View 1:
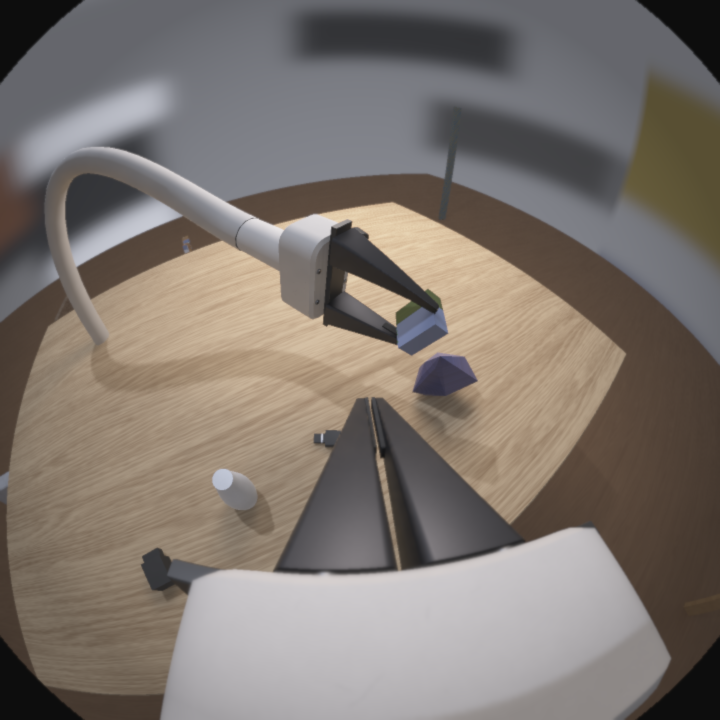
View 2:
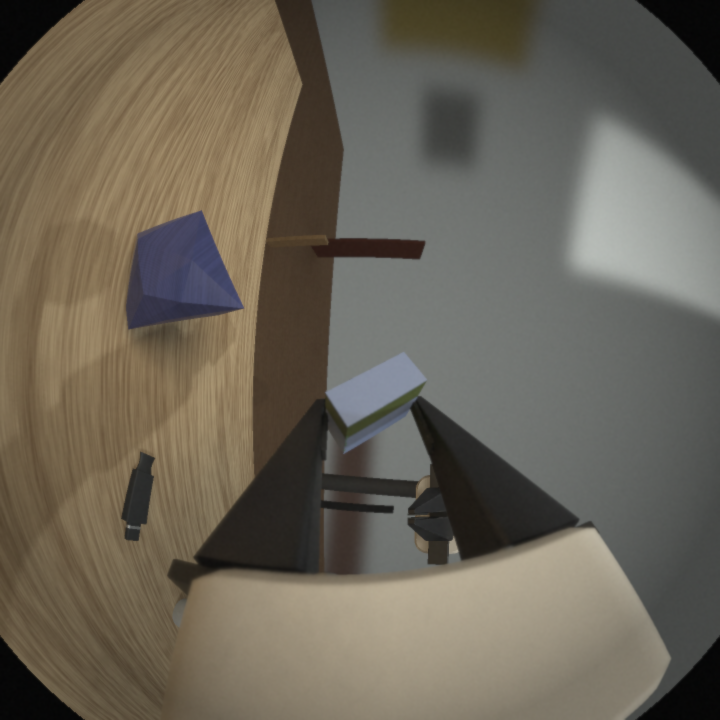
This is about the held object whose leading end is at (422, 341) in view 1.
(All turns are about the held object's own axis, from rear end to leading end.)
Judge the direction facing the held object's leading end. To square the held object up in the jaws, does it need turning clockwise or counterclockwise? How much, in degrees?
Counterclockwise, 30°
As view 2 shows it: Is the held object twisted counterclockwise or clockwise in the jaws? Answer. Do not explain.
Counterclockwise
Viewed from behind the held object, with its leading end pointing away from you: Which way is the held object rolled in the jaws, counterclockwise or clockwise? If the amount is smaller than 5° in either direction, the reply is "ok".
Counterclockwise
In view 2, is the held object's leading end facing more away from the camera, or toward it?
Away
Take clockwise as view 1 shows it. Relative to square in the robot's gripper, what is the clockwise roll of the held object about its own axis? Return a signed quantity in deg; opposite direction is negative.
30
